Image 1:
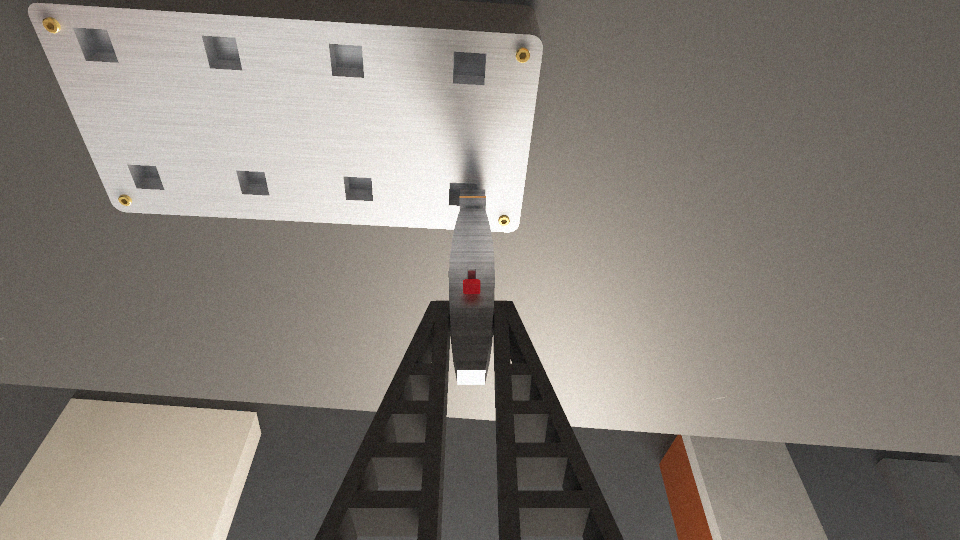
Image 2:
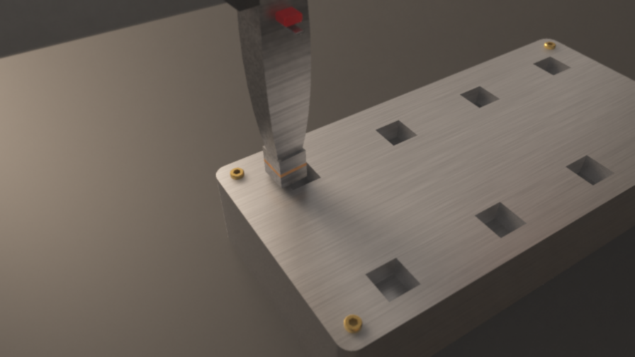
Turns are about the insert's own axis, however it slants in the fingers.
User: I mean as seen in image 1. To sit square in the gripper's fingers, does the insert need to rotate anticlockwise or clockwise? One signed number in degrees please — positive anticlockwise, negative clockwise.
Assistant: 0
